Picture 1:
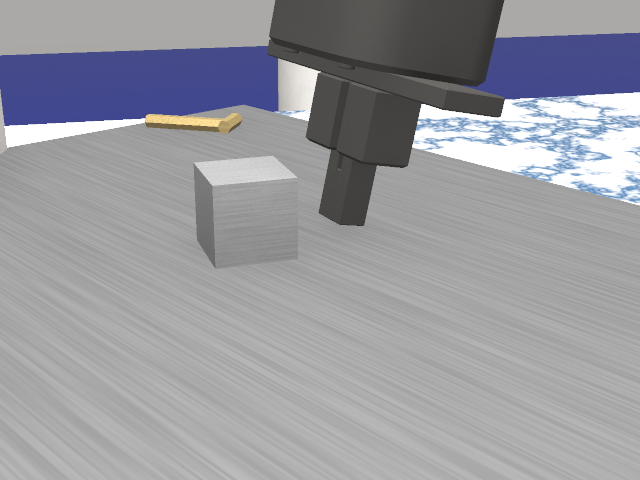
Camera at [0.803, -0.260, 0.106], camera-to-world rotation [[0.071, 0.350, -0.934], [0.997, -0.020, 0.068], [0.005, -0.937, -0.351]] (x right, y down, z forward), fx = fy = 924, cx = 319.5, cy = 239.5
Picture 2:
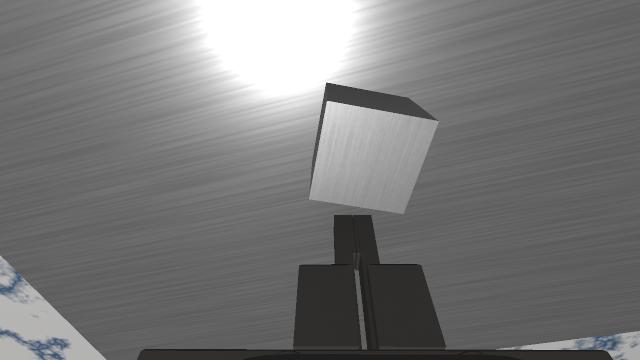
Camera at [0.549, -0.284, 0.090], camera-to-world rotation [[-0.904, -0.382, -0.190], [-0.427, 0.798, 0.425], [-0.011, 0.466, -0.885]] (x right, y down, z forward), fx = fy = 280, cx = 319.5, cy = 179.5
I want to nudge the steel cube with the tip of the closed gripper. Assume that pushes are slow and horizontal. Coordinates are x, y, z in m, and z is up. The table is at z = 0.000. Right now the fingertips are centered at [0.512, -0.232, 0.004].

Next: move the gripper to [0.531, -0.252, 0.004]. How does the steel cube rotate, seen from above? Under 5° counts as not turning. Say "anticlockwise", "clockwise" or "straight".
clockwise

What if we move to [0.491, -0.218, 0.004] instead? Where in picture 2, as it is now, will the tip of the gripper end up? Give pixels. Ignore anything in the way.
[379, 265]
